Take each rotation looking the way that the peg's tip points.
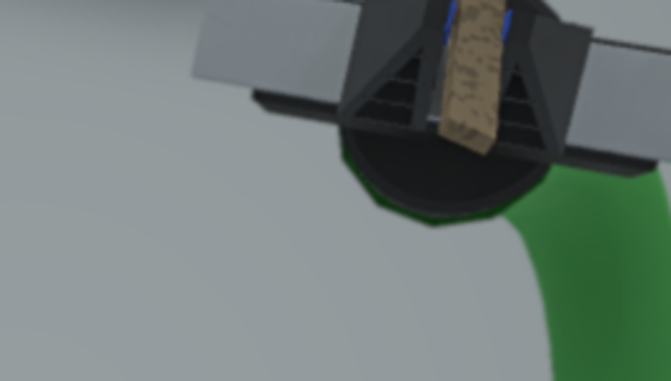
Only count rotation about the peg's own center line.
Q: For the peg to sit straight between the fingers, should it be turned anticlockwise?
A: no
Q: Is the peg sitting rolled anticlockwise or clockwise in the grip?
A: anticlockwise
